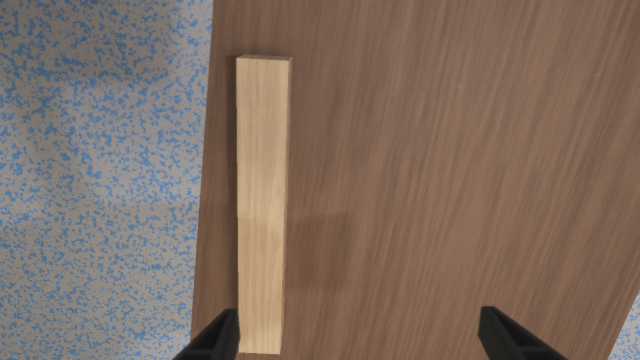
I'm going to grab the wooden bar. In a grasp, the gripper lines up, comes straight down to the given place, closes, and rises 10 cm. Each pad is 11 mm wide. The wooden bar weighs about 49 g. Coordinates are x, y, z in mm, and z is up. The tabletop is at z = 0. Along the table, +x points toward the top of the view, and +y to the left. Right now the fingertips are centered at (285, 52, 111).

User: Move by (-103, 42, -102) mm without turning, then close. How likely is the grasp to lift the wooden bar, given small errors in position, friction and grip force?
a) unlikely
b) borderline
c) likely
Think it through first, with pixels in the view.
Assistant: Open fingertips: (209, 357) and (331, 356)
Their height above the table: 9 mm
Way in: clear.
Between the pads: nothing. They close 9 mm to the side of it.
Answer: a

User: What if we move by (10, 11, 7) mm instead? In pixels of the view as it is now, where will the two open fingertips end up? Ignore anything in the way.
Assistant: (195, 310) and (453, 307)
